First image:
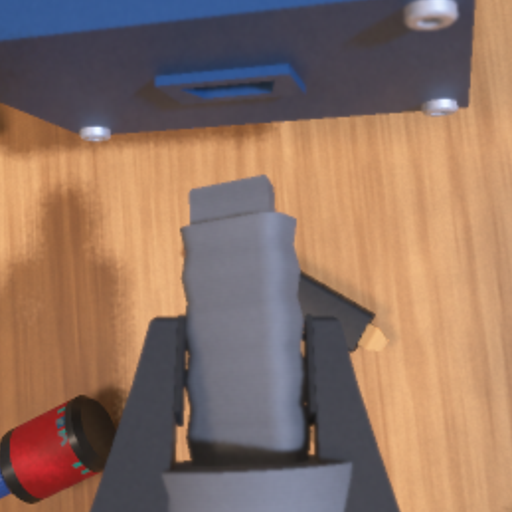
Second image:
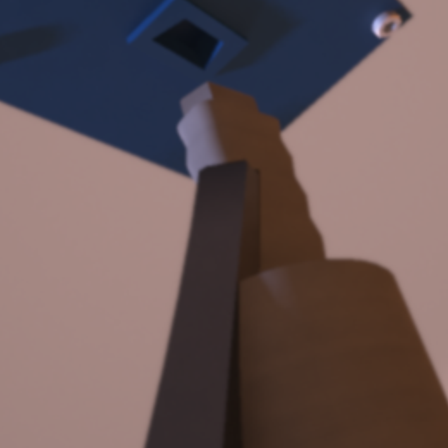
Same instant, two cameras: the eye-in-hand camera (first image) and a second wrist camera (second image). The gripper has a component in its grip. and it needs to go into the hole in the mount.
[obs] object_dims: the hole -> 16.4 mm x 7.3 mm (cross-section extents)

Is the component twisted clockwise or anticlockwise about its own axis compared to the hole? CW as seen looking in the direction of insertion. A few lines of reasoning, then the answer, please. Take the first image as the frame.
Across its tip, its midline runs from (200,192) to (272,178)
Matched to the hole, that would run from (197,190) to (275,180)
So it's rolled about 13° anticlockwise
Answer: anticlockwise
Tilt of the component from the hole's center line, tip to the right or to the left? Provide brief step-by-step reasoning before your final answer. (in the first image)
Tip at (235,185)
30 mm back along its center line: (245,372)
If it were straight, that would be at (238,371)
The difference has a component of 6.2 px to the right
At about 6.34 px/mm, that's 6.2 / 6.34 = 1.0 mm
Its tail end leans asin(1.0 / 30) = 2° that way, so its tip points to the left
Answer: left
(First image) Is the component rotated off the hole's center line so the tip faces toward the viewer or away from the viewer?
away
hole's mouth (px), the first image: (232,90)
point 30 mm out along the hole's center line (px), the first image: (235,270)
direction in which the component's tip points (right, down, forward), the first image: [-0.05, -0.96, 0.26]
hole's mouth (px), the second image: (191,43)
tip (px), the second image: (221,99)
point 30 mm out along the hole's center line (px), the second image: (252,155)
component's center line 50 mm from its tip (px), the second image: (305,362)
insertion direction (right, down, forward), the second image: [-0.40, -0.66, 0.64]
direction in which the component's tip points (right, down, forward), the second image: [-0.27, -0.71, 0.65]
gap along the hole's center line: 16.1 mm
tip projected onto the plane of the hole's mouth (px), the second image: (190,42)
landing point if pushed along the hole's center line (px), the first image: (234,90)
